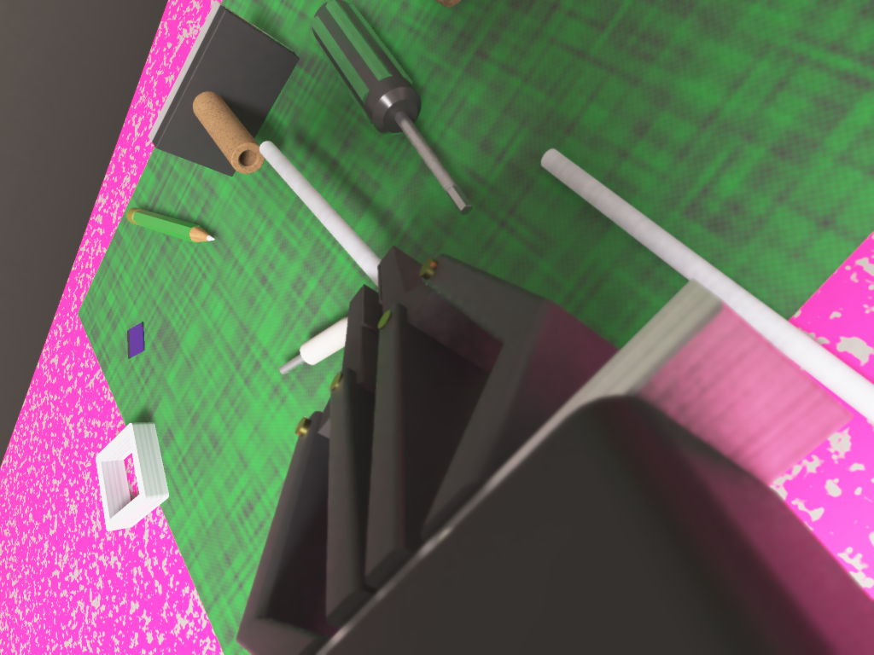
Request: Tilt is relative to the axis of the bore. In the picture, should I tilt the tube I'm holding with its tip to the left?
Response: No
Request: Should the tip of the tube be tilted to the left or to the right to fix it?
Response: The tip should be tilted to the right.
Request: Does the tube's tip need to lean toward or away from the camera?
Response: It needs to lean toward the camera.
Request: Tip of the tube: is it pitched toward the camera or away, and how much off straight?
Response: Away, 2°
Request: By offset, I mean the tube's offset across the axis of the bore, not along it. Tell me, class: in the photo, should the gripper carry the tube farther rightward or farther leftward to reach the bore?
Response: It should carry it farther leftward.
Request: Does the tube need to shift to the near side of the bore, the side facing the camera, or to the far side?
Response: far
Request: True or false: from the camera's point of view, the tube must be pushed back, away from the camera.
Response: True
